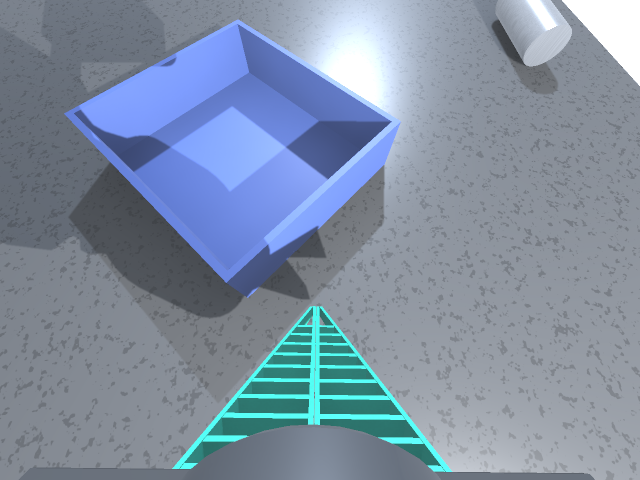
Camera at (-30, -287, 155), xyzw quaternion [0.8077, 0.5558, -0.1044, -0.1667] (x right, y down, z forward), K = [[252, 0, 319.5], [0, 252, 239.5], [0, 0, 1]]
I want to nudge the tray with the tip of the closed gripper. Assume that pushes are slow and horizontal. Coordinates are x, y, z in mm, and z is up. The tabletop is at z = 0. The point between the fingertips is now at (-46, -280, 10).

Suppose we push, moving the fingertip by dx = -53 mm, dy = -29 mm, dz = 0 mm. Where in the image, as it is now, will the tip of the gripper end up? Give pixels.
(240, 245)

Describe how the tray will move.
It slides, and turns clockwise by about 10° (seen from above).

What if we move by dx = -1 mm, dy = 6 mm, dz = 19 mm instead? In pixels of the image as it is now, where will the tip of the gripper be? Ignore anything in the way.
(327, 299)

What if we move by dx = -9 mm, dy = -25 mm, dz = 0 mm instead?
(269, 312)
